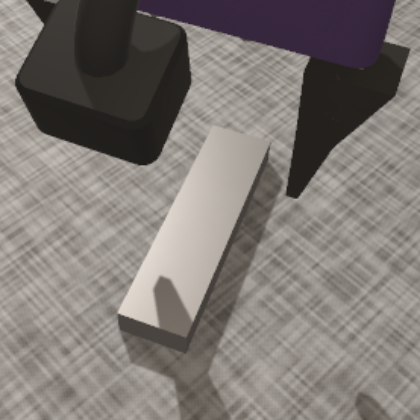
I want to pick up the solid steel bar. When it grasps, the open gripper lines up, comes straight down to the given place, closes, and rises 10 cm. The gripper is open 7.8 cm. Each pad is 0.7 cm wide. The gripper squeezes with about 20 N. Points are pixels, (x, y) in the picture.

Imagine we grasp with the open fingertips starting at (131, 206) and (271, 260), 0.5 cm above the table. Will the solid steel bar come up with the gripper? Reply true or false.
true
